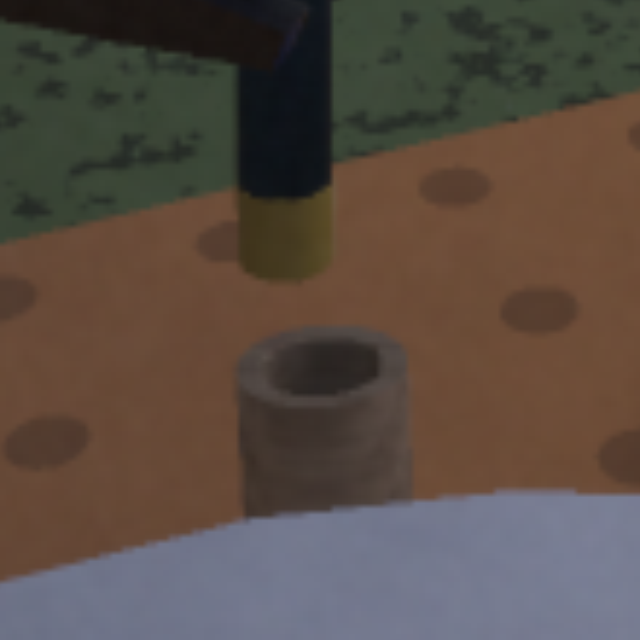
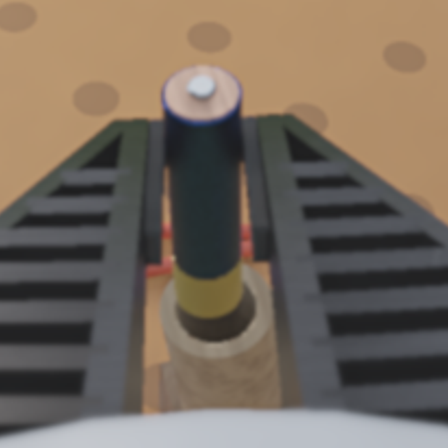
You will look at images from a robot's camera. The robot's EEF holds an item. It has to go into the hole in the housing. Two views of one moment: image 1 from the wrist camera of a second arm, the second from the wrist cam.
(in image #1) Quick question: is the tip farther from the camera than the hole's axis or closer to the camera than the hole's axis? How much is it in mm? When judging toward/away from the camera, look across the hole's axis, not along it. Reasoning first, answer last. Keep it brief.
Image #1: tip at (285, 260), hole at (321, 364)
Image #2: tip at (208, 291), hole at (216, 307)
Let g be the gap along the axis, d the offset away from image #1's camera, and s the offset to the right in image #1
s ≈ -3.4 mm
In image #1 it looks 11.3 mm out along the axis: 0.89 g + 0.46 d = 11.3
In image #2 it looks -0.8 mm across the axis (right is positive): -0.96 d - 0.3 s = -0.8
Solving: g = 11.7 mm, d = 1.9 mm
Answer: Farther, 1.9 mm
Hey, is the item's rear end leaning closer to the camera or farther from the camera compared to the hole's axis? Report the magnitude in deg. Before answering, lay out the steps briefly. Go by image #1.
If it were straight, the item would be seen about 65° from end-on
It's seen about 60° from end-on
Its rear end leans 65 - 60 = 5° closer to the camera, so its tip points farther from the camera
Answer: Closer, 5°
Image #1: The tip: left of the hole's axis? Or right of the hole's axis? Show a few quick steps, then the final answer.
Tip at (285, 260), hole at (321, 364)
Gap along the axis ≈ 11.8 mm
Pushed straight in, it lands at (290, 359)
Its miss has a component of 30.8 px left
Scale that way ≈ 9.06 px/mm
Offset = 30.8 / 9.06 = 3.4 mm
Answer: Left
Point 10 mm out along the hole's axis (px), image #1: (317, 280)
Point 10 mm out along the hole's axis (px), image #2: (211, 276)
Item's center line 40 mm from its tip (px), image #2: (202, 113)
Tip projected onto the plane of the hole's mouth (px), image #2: (214, 327)
